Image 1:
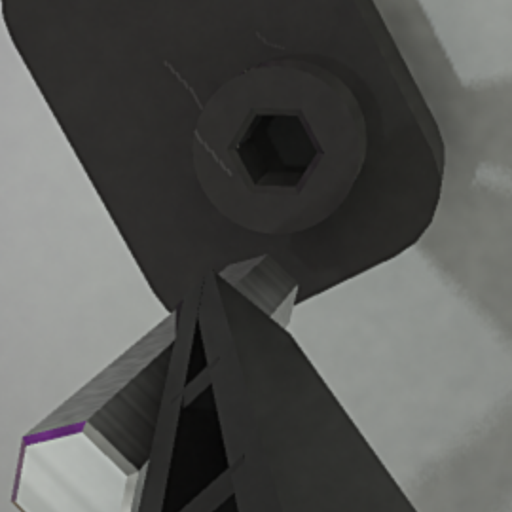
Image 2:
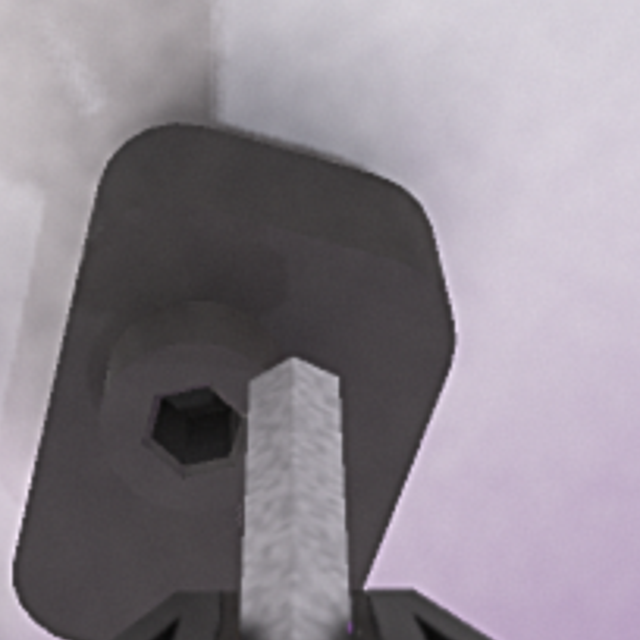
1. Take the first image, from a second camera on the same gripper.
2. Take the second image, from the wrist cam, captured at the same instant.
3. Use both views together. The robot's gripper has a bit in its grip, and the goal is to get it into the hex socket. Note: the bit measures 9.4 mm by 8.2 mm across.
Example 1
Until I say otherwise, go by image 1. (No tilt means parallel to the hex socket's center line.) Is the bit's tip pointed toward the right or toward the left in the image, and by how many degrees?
Toward the right, 2°
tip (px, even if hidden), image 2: (295, 398)
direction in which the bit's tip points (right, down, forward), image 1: [0.26, -0.21, 0.94]
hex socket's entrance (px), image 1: (275, 151)
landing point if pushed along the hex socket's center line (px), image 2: (292, 340)
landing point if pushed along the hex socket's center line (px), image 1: (275, 268)

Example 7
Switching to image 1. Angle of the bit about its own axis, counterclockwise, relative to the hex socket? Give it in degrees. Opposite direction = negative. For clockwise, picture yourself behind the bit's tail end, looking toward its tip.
19
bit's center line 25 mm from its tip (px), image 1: (209, 345)

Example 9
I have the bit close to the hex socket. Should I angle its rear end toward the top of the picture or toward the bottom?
Bottom

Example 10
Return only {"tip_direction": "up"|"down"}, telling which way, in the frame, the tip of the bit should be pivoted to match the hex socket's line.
{"tip_direction": "up"}
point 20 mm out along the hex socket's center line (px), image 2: (188, 537)

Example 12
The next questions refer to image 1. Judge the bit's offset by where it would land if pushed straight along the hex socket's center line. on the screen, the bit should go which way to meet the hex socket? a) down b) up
b
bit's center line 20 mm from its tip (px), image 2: (295, 526)
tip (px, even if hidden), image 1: (260, 293)
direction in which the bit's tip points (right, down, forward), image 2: [0.01, -0.65, 0.76]
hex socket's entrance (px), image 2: (196, 431)
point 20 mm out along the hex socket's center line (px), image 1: (246, 180)

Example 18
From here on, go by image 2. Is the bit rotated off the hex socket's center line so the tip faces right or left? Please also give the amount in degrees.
right, 1°
